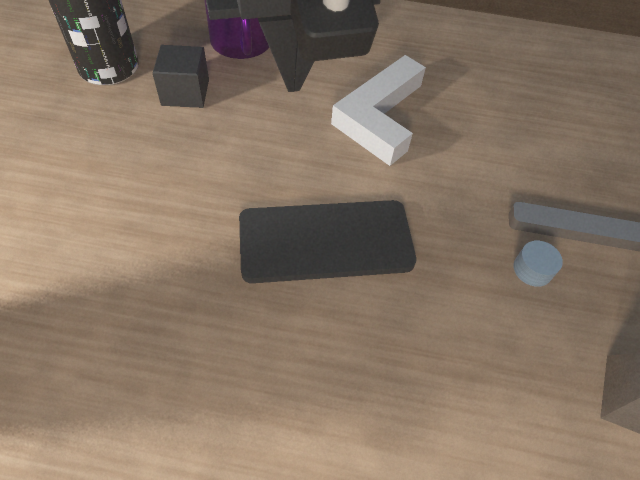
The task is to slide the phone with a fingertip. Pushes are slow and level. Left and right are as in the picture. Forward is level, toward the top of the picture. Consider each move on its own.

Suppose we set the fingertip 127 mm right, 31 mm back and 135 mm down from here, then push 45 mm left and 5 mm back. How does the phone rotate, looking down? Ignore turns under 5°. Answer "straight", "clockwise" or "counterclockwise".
straight

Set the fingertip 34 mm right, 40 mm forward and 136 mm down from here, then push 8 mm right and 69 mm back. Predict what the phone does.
It slides, and turns clockwise by about 5° (seen from above).

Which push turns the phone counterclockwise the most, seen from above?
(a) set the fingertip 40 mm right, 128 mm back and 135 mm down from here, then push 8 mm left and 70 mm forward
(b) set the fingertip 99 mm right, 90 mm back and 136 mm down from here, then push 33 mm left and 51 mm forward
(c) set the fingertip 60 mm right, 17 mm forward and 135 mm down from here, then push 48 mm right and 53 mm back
(b)

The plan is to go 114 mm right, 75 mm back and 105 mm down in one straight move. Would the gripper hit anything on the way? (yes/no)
no

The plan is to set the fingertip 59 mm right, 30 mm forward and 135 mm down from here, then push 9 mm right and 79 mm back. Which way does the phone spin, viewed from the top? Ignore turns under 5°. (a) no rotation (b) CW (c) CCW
b

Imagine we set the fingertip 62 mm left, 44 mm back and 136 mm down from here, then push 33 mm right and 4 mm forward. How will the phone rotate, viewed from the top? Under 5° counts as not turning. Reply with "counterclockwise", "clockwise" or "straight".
straight

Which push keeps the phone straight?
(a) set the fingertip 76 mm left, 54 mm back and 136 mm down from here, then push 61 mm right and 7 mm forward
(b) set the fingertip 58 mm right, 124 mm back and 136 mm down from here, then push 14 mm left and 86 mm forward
(a)
